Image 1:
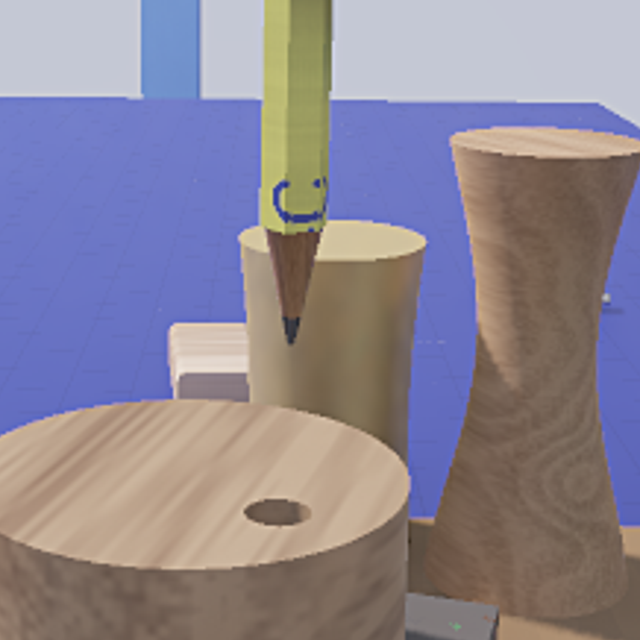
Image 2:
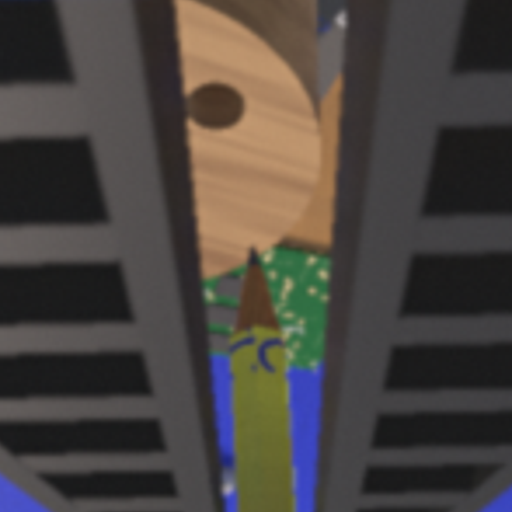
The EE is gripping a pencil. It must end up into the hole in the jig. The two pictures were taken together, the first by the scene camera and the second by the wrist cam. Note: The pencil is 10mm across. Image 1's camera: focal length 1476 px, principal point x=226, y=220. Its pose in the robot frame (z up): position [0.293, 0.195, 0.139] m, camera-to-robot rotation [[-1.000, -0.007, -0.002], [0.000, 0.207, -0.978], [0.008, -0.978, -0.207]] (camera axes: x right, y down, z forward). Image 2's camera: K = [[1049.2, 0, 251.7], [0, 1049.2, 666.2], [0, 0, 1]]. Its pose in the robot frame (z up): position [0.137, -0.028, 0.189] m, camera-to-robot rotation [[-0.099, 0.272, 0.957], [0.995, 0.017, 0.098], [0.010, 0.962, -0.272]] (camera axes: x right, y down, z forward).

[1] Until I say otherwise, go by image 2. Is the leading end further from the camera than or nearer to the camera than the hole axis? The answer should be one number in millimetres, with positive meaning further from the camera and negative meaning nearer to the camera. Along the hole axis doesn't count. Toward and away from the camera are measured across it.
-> -1
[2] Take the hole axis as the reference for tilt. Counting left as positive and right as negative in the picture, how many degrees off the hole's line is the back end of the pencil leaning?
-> -2.0°
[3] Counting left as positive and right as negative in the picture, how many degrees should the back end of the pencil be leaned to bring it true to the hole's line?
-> 2.0°
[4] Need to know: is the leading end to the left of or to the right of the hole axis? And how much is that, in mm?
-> 6 mm right
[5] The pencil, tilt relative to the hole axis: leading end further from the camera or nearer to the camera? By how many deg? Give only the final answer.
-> 0.1° further
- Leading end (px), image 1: x=290, y=344
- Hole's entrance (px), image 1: x=277, y=512
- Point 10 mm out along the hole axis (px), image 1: x=278, y=451
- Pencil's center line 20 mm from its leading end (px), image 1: x=293, y=211
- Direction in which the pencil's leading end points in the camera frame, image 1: [-0.01, 0.97, 0.24]
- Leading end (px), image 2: x=252, y=247
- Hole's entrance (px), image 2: x=215, y=107
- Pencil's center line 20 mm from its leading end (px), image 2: x=258, y=355
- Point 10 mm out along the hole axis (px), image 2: x=215, y=155
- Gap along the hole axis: 29 mm
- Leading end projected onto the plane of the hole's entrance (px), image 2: x=251, y=103
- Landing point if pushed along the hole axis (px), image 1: x=287, y=528
